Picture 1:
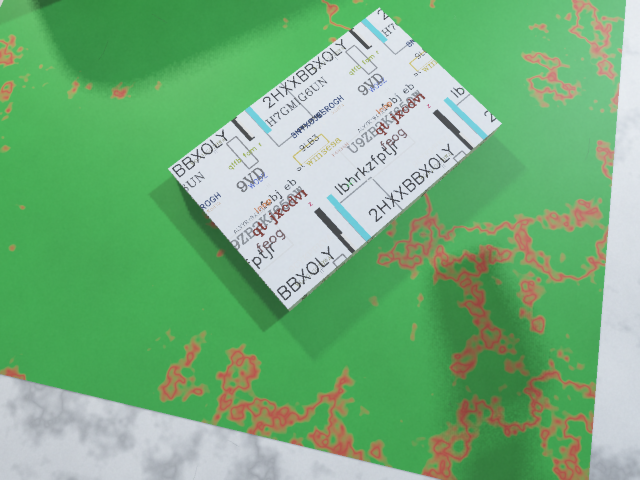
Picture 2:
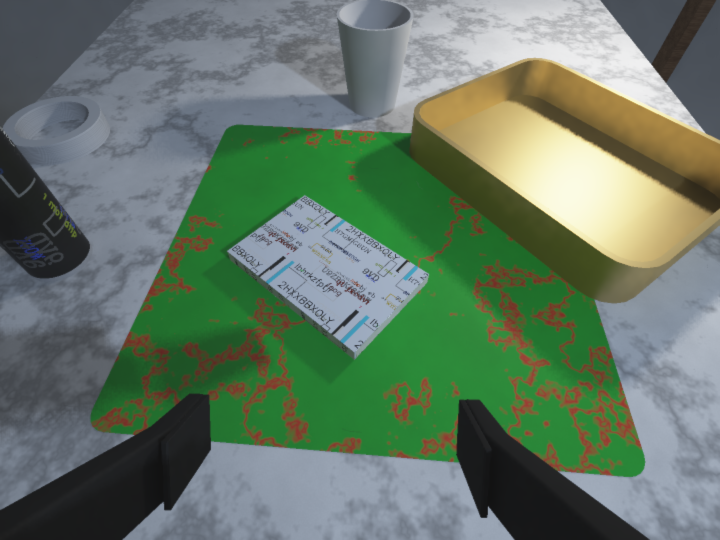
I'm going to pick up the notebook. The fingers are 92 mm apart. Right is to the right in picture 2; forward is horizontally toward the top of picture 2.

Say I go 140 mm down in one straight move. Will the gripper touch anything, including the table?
Yes
